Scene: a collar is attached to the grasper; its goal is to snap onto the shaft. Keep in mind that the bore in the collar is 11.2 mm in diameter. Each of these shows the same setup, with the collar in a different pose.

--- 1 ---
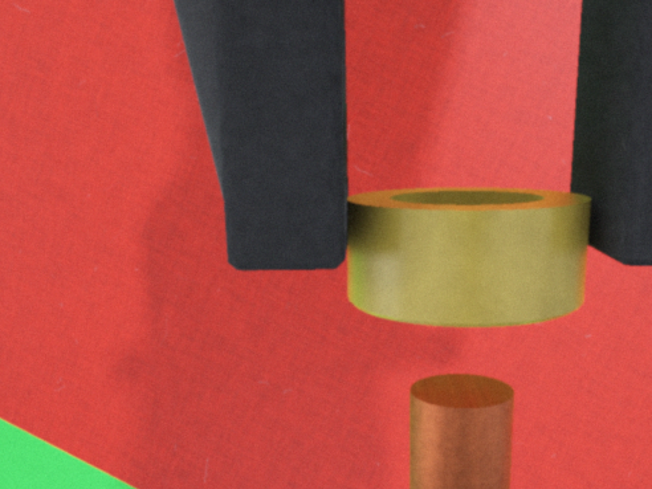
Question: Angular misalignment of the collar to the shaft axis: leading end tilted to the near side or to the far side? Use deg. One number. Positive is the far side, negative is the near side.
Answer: 0
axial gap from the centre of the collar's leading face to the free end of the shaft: 7.3 mm

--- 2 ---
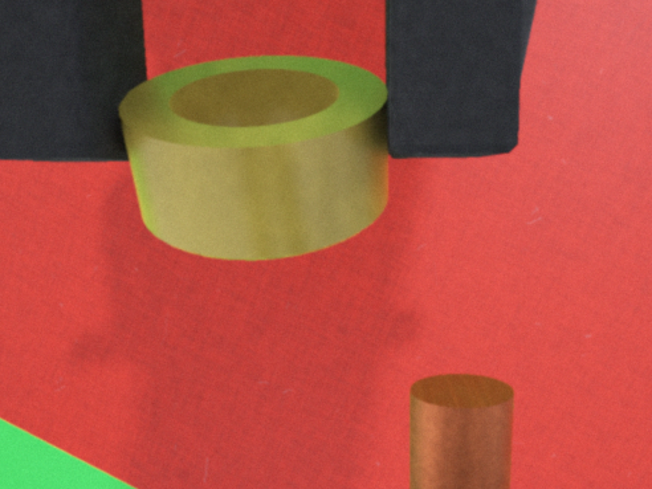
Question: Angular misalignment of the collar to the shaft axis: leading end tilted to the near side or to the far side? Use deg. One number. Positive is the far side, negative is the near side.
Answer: 21
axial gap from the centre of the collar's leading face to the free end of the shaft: 14.8 mm

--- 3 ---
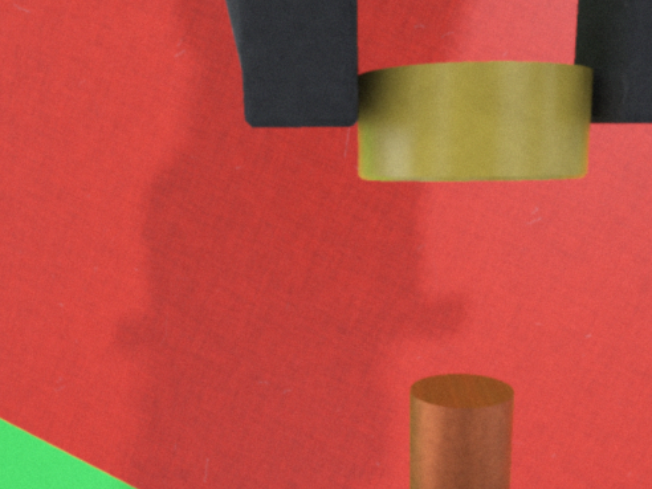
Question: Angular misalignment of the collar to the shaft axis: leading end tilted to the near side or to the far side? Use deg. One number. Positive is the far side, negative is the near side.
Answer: -2
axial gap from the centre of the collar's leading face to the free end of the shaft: 15.9 mm

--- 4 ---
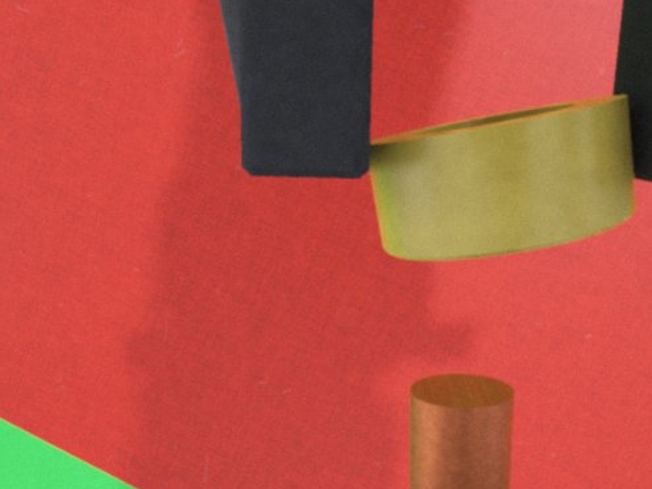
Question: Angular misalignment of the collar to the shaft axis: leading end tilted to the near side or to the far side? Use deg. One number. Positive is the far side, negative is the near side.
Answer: 2
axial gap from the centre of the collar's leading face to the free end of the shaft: 12.8 mm

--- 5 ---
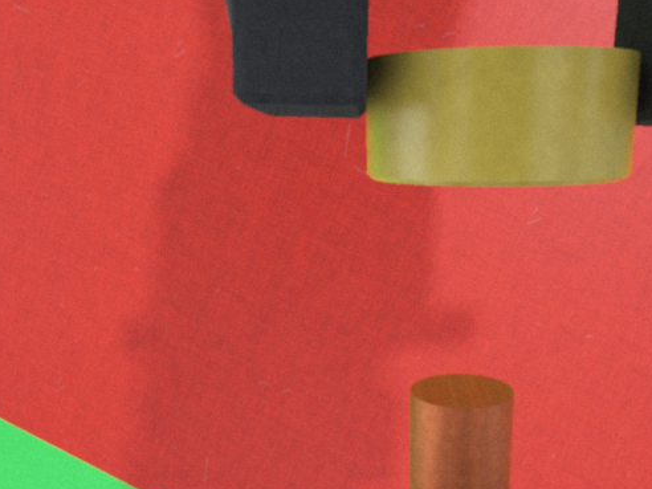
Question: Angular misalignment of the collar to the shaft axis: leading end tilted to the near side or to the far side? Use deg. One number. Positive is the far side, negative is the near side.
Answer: 0
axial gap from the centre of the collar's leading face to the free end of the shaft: 16.4 mm

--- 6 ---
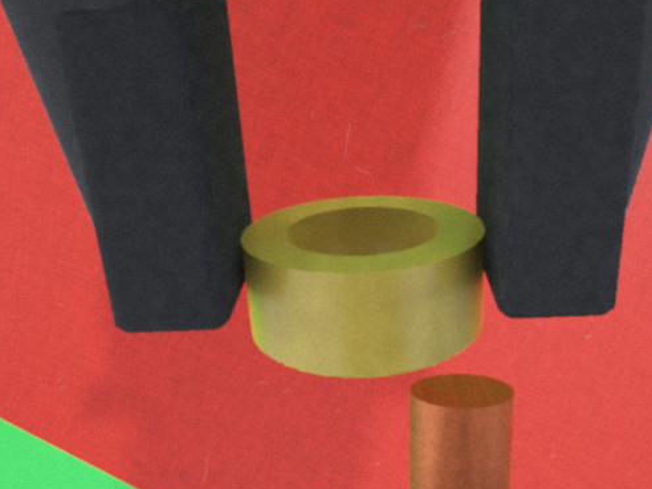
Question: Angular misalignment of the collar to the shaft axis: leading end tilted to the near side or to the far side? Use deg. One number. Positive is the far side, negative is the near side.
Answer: 10
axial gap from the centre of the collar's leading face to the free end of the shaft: 5.3 mm
